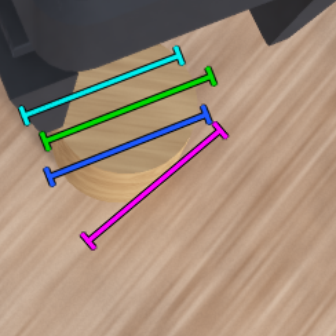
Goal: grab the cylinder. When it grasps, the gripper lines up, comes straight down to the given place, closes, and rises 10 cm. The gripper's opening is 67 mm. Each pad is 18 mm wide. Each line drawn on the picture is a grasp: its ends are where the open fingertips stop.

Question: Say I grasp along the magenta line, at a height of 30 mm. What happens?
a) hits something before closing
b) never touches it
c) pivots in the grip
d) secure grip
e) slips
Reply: e
